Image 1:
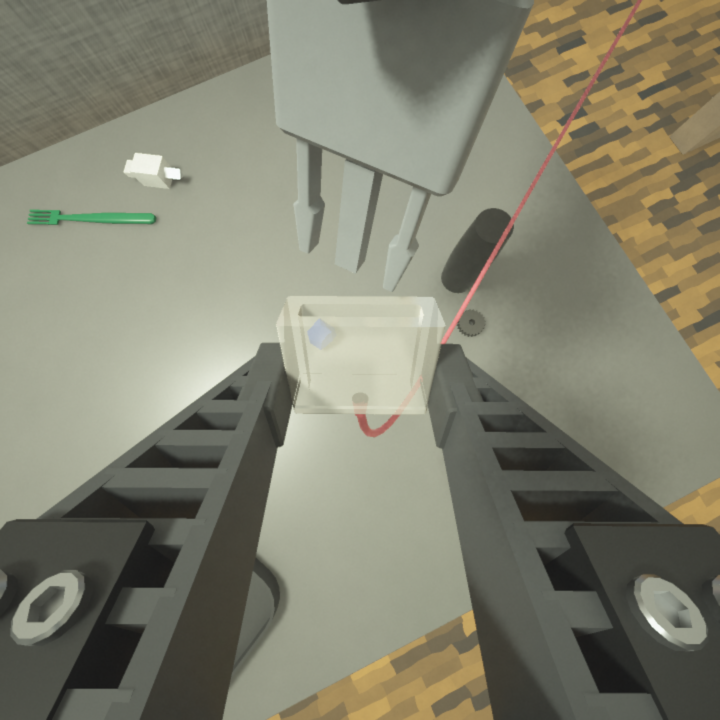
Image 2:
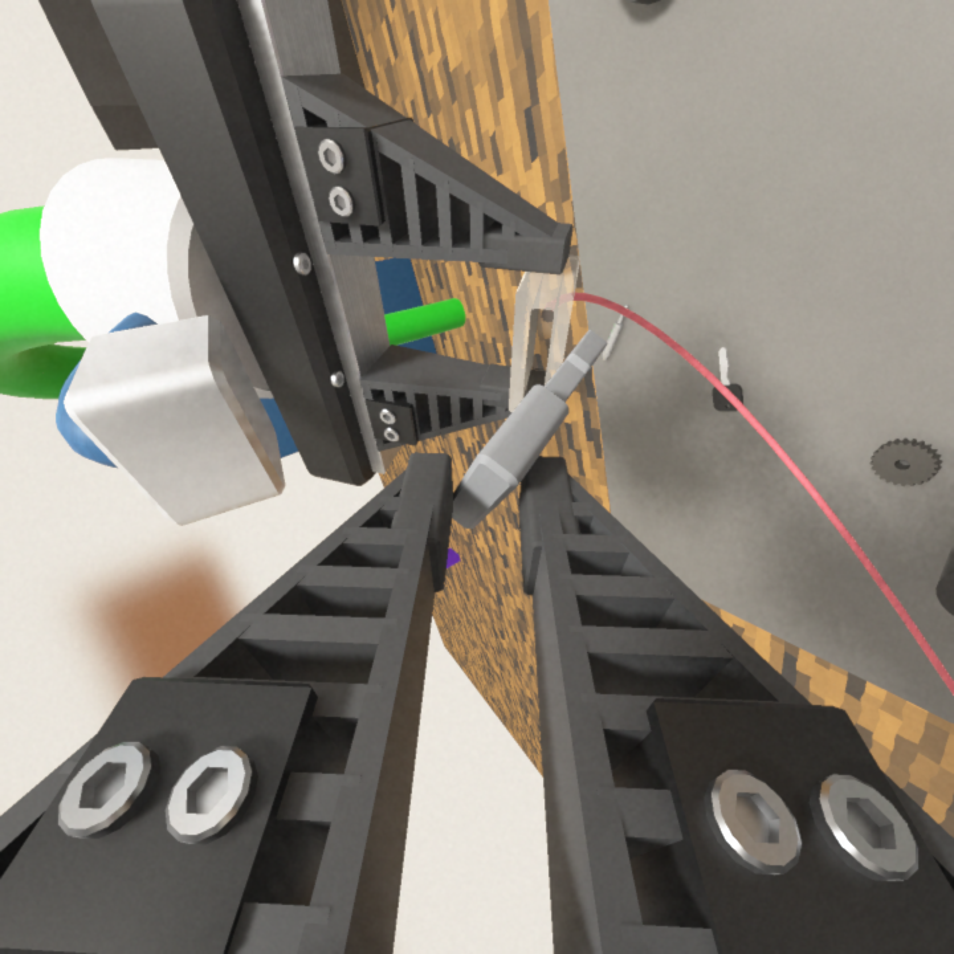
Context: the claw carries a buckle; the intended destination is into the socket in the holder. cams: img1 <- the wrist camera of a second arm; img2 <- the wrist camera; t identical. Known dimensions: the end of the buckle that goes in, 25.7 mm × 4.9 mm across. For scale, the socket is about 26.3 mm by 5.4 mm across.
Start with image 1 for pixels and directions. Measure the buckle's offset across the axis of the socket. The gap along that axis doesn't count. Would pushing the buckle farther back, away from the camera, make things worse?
Yes

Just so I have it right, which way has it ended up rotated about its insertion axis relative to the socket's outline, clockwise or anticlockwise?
Clockwise

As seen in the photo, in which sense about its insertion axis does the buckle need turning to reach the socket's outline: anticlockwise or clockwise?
anticlockwise

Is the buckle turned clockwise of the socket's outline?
Yes.

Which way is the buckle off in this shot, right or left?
It's off to the left.

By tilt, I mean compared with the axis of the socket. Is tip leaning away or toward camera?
away

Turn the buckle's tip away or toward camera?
toward

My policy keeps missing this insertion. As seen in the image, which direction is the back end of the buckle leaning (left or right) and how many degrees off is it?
Right, 8 degrees

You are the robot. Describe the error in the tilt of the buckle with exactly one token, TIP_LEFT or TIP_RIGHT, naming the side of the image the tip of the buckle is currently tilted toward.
TIP_LEFT

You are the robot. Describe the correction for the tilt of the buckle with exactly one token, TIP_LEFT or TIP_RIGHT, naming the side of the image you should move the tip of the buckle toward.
TIP_RIGHT

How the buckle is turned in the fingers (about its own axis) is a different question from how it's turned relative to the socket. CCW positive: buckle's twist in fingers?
-19°
